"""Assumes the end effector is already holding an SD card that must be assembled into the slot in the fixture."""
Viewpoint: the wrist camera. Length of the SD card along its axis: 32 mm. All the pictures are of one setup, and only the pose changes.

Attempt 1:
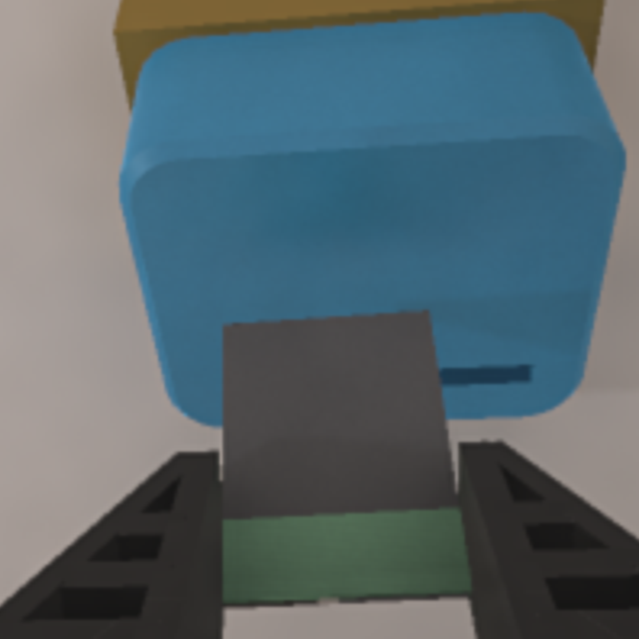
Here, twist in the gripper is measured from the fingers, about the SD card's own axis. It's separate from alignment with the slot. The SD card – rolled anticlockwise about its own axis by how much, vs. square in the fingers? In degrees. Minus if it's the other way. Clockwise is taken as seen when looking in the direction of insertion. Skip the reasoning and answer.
0
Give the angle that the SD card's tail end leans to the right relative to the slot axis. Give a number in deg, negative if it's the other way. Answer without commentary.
1
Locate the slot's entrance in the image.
[436, 377]
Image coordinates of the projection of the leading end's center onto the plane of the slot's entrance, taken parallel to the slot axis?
[322, 270]
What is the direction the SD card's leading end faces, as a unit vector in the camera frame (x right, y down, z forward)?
[-0.01, -0.80, 0.60]

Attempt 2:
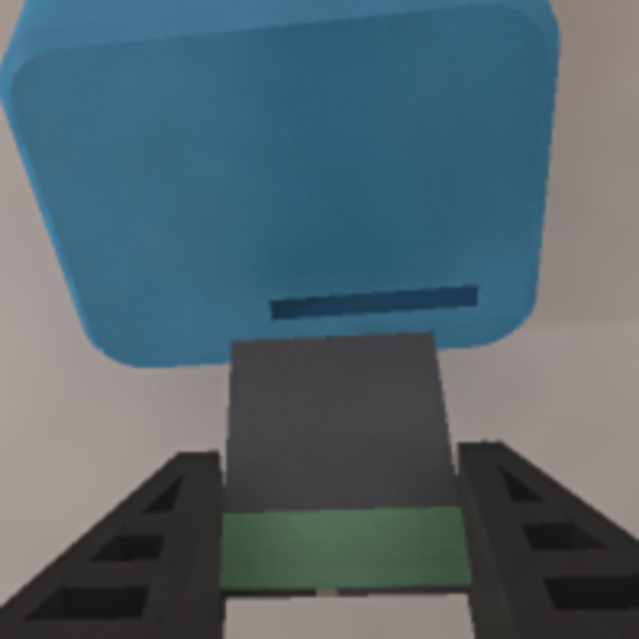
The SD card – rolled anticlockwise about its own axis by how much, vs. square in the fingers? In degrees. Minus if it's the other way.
0
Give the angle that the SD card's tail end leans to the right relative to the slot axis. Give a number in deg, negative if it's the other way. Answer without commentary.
0
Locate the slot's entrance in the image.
[373, 303]
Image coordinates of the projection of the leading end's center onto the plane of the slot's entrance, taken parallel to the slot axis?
[330, 304]
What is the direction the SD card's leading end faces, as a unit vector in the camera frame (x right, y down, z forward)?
[0.03, -0.68, 0.74]

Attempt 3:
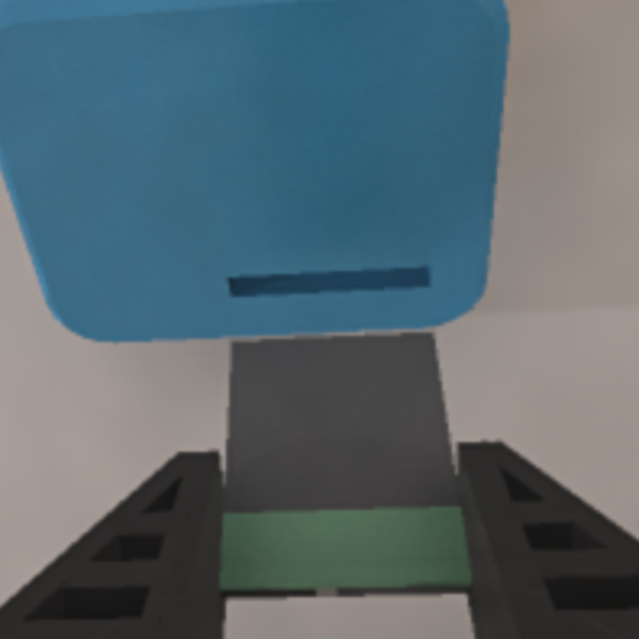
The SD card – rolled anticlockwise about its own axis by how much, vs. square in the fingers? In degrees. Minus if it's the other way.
0
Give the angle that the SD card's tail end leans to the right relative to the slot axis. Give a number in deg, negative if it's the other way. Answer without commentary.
0
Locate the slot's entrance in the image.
[328, 282]
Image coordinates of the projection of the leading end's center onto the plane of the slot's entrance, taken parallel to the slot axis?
[328, 282]
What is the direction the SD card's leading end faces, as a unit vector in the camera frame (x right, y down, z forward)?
[0.03, -0.68, 0.74]

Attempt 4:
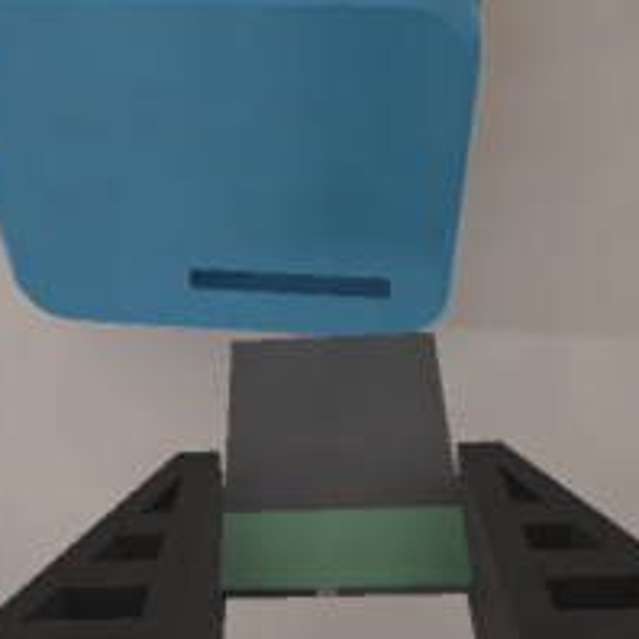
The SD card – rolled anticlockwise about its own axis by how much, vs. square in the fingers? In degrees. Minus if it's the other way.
0
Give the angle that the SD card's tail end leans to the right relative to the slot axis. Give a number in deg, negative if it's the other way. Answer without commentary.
5
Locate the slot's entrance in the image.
[289, 283]
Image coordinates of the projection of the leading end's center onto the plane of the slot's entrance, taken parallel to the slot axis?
[335, 285]
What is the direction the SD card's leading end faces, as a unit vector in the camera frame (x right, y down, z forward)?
[0.03, -0.68, 0.74]

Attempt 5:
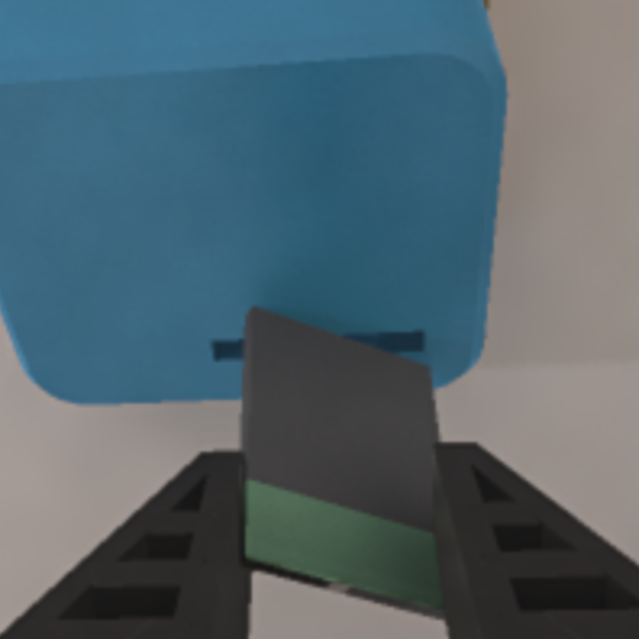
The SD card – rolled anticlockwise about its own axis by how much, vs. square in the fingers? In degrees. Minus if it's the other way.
-31
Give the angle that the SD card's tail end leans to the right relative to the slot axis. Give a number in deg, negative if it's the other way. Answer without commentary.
0
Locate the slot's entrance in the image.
[317, 346]
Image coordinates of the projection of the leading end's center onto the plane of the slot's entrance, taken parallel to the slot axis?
[339, 339]
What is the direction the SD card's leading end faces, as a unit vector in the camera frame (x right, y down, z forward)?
[0.03, -0.68, 0.74]

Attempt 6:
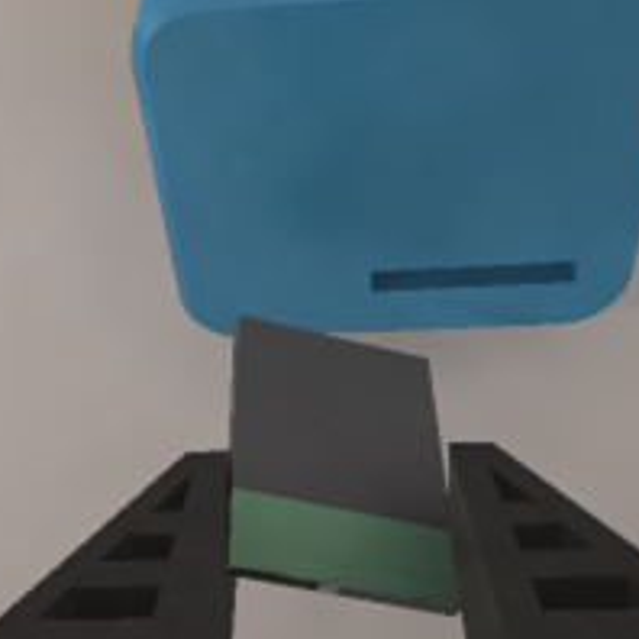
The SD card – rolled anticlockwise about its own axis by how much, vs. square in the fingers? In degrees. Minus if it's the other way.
-23
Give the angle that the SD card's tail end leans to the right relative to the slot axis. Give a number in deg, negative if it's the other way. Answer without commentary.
0
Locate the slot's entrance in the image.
[472, 276]
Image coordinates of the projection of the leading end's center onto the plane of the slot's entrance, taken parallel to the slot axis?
[329, 281]
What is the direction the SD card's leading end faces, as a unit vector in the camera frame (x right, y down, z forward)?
[0.03, -0.68, 0.74]

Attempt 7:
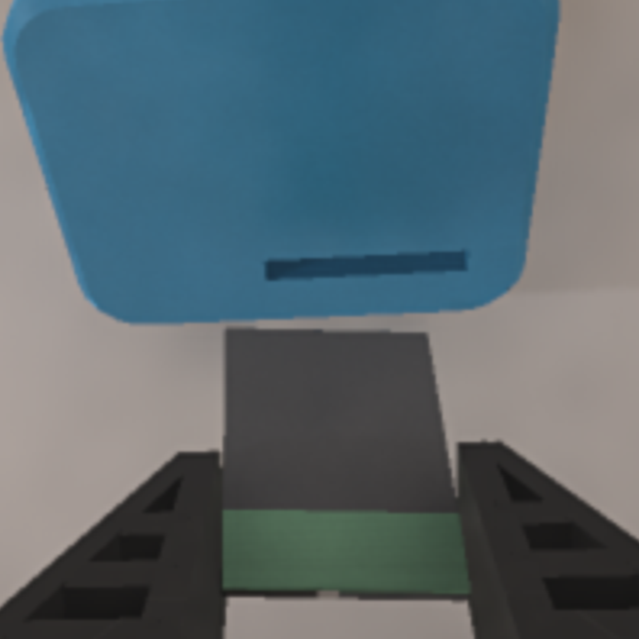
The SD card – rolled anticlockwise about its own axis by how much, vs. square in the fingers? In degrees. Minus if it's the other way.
-8
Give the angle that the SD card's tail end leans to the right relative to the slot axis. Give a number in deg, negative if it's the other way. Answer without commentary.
2
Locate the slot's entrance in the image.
[365, 265]
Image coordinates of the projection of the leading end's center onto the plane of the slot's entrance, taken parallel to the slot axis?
[323, 267]
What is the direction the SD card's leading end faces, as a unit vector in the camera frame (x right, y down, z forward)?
[0.00, -0.72, 0.70]
